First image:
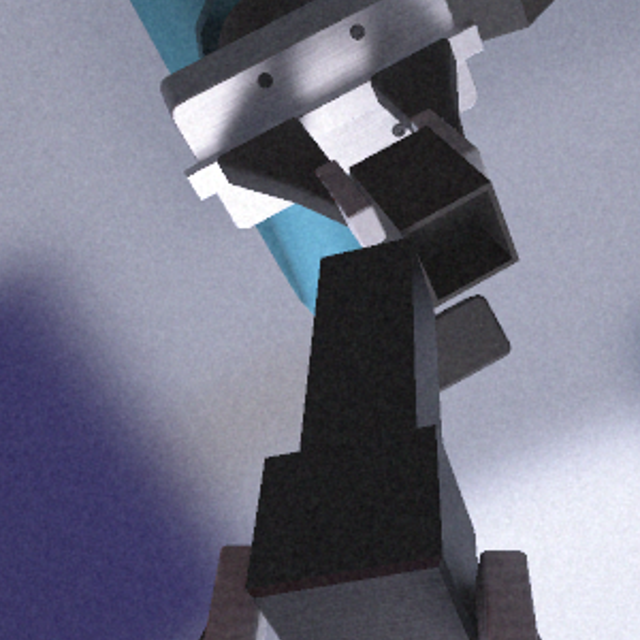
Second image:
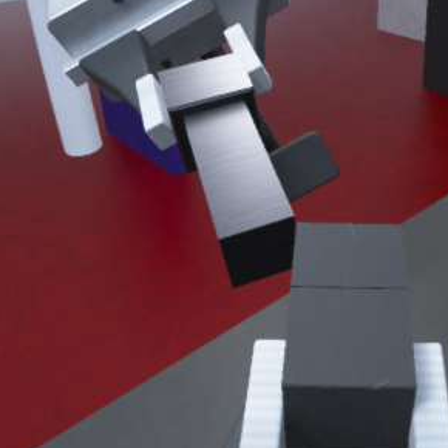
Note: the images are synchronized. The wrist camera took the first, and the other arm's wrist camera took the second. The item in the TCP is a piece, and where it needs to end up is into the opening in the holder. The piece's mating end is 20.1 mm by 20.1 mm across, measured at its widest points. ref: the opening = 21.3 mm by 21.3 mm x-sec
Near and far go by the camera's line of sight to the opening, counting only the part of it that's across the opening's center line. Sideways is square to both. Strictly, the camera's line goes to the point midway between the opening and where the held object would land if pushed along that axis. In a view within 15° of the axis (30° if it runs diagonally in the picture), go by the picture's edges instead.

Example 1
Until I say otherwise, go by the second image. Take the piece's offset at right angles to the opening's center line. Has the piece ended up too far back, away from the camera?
Yes

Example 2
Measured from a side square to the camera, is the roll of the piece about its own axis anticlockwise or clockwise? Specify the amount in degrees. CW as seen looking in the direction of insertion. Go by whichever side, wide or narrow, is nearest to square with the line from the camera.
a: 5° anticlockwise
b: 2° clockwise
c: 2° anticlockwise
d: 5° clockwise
a

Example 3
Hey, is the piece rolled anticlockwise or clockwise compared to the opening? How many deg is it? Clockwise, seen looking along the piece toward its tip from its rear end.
Clockwise, 5°

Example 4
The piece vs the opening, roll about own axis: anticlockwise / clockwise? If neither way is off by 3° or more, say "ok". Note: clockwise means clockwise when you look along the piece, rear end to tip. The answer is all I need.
Clockwise

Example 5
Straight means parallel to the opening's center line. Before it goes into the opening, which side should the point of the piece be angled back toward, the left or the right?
It should be angled back toward the left.

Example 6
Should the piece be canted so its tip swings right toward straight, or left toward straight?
Left

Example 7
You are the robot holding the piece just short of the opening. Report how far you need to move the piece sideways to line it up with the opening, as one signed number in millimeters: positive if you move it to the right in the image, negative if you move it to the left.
+21.7 mm

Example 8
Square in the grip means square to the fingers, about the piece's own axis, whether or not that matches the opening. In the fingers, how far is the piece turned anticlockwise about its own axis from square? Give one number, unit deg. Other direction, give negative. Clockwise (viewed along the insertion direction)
18
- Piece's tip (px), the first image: (378, 283)
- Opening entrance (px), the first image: (462, 246)
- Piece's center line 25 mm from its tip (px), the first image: (377, 361)
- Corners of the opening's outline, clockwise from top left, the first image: (408, 233), (487, 189), (512, 258), (438, 300)
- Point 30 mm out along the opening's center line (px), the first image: (519, 309)
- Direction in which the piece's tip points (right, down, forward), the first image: [-0.02, -0.62, 0.79]
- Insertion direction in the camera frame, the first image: [-0.35, -0.47, 0.81]
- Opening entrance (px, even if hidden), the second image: (348, 259)
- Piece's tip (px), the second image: (262, 253)
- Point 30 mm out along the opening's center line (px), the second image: (348, 178)
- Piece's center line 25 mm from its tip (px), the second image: (241, 193)
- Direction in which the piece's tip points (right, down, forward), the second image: [0.35, 0.56, -0.75]
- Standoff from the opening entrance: 10.5 mm
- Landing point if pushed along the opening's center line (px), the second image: (258, 284)
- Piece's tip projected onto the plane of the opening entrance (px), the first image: (364, 261)

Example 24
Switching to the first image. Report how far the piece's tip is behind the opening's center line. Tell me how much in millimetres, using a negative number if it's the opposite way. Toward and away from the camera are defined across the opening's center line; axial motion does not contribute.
-14.3

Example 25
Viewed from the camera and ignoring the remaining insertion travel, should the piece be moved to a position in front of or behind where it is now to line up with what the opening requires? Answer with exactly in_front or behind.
behind

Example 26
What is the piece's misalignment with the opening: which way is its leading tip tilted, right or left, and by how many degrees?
Right, 21 degrees

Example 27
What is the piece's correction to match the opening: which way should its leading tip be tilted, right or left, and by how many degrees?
Left, 21 degrees
